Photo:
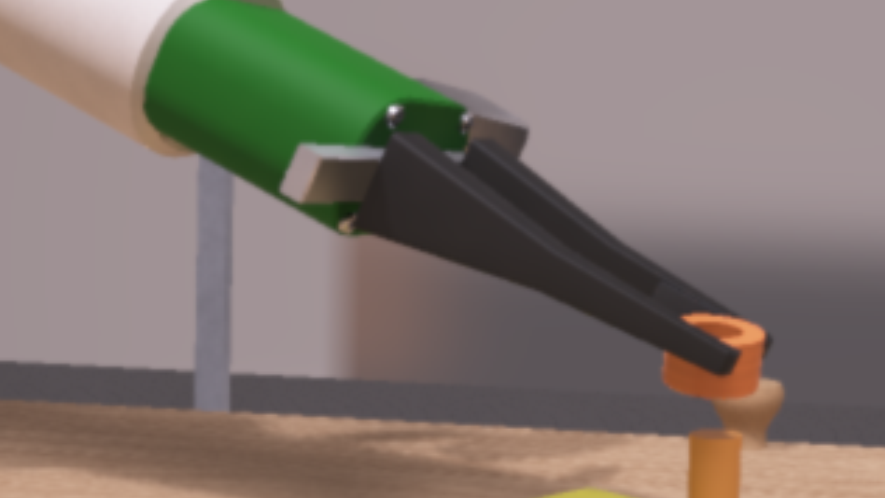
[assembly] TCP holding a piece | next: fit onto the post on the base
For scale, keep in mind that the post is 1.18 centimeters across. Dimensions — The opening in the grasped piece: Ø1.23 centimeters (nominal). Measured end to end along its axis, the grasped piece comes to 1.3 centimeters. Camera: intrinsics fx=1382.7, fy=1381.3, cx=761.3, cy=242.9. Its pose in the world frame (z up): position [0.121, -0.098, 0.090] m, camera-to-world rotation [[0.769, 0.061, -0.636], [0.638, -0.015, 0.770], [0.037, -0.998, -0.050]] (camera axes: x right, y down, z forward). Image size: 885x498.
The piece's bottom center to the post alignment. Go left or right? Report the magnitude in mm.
Right, 1.7 mm
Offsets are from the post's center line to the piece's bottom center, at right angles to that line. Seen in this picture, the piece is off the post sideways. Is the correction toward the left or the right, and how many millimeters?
Toward the right, 1.7 mm
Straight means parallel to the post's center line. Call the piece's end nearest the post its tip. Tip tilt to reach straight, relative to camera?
10° toward the camera.
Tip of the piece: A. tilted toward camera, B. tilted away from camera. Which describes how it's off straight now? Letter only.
B
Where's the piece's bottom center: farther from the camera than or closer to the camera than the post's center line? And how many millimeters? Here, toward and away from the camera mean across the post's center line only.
Hard to tell from this view: probably between 7.0 mm closer and 7.0 mm farther. I'd look again from closer, or from another side.
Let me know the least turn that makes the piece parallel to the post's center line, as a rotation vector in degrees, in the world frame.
[-5, -10, 0]
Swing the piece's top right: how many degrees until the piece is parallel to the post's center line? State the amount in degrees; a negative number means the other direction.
-4
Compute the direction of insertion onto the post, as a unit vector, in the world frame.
[0.00, 0.00, -1.00]
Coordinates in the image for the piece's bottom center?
(710, 382)
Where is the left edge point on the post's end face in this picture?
(689, 433)
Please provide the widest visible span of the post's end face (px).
52 px
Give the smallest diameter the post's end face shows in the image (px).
10 px
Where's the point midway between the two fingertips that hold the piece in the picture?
(750, 357)
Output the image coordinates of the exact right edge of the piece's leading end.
(758, 387)
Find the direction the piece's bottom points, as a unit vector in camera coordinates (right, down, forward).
[-0.11, 0.97, 0.22]
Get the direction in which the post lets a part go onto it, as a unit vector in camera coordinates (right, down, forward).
[-0.04, 1.00, 0.05]
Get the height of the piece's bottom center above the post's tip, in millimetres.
11.8 mm
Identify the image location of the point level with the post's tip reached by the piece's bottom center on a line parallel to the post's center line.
(708, 434)
